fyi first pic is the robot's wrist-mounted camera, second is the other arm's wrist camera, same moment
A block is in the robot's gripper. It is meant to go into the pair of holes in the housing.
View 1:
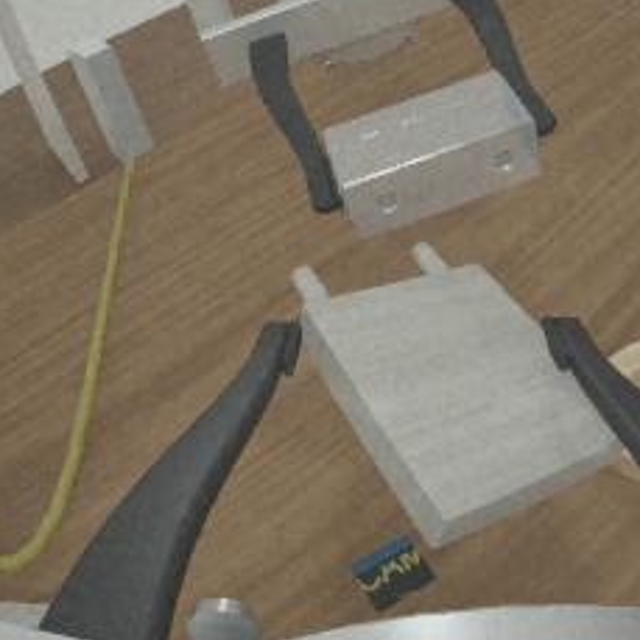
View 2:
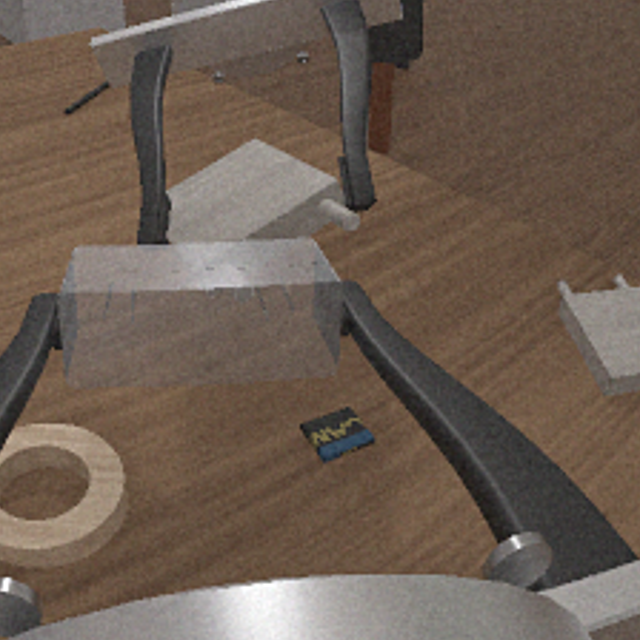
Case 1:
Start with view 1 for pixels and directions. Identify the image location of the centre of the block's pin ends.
(362, 261)
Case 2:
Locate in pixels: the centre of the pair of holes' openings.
(445, 181)
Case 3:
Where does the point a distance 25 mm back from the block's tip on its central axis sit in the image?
(417, 331)
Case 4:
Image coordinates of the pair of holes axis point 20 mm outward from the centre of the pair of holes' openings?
(472, 237)
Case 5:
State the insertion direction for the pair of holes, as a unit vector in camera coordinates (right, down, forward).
[-0.22, -0.59, 0.77]
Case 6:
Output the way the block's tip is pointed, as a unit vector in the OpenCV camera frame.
[-0.46, -0.47, 0.75]
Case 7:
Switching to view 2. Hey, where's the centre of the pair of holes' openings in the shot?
(195, 286)
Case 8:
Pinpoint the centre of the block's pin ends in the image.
(300, 258)
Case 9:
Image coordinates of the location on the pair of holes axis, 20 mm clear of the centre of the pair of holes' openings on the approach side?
(191, 253)
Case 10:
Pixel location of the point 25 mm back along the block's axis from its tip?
(258, 225)
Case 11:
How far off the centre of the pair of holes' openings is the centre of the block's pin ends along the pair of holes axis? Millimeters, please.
14.8 mm
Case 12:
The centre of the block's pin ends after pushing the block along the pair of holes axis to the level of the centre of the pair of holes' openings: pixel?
(314, 282)
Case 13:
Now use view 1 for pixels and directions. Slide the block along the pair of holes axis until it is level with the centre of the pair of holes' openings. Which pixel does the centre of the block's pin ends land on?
(349, 218)
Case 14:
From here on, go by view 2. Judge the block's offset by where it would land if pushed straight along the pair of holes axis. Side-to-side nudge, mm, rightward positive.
-23.7 mm
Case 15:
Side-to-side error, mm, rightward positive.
23.7 mm
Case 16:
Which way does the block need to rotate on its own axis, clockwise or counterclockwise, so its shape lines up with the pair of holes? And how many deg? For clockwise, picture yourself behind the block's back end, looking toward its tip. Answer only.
Counterclockwise, 26 degrees
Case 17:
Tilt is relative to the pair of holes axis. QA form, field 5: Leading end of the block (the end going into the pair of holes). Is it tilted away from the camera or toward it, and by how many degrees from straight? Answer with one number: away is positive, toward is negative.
6°
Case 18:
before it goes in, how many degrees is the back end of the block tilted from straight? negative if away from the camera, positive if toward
+6°
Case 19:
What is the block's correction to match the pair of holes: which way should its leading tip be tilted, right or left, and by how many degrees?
Left, 14 degrees
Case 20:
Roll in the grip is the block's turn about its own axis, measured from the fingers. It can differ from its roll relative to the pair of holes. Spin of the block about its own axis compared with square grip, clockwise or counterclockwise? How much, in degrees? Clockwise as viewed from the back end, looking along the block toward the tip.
Clockwise, 10 degrees
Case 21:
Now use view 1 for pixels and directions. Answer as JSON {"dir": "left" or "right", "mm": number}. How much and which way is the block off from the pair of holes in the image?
{"dir": "left", "mm": 25.1}
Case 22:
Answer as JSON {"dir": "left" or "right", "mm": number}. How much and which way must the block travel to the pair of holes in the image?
{"dir": "right", "mm": 25.1}
